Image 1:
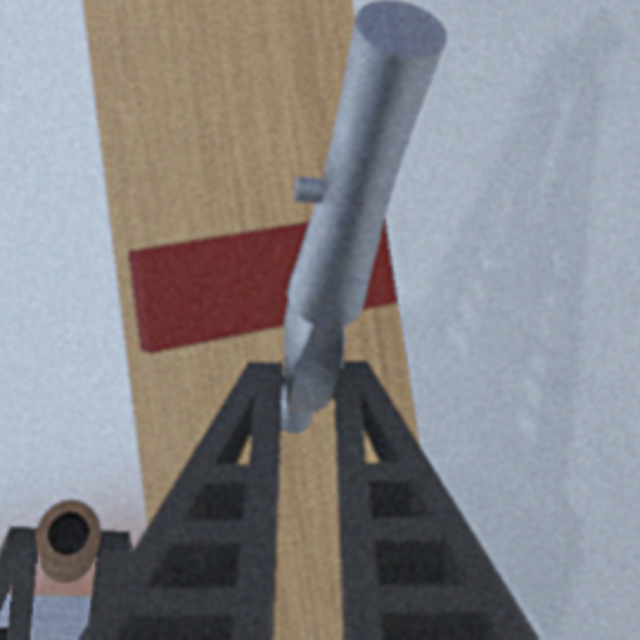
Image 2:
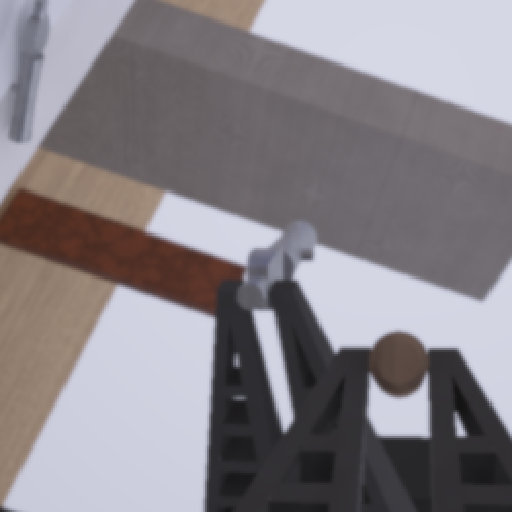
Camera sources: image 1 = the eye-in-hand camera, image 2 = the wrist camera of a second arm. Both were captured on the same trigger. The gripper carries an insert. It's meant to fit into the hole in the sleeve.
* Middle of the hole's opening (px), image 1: (68, 533)
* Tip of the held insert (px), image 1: (292, 417)
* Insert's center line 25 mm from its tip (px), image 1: (322, 308)
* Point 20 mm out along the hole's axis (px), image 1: (69, 512)
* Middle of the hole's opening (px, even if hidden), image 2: (399, 370)
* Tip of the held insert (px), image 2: (249, 296)
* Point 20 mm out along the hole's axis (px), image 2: (399, 376)
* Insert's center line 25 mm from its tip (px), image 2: (271, 271)
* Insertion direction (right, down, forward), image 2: [-0.01, -0.33, -0.94]
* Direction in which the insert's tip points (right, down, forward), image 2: [-0.03, 0.01, -1.00]
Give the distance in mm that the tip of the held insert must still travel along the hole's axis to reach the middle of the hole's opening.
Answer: Can't tell exactly at this size: about 3 to 21 mm. A closer look would settle it.
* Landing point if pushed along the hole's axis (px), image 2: (235, 285)
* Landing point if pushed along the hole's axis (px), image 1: (273, 440)
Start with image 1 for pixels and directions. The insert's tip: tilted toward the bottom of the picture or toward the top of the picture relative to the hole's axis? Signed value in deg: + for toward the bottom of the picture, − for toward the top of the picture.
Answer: +20
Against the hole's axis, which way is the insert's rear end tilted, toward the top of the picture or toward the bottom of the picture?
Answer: Up
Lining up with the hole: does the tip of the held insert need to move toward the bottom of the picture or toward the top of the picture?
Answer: Down
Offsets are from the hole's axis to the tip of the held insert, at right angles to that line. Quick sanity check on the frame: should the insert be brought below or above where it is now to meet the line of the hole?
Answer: Below
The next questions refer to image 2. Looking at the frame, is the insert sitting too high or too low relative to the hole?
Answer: Too high
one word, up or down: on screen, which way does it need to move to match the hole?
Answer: down
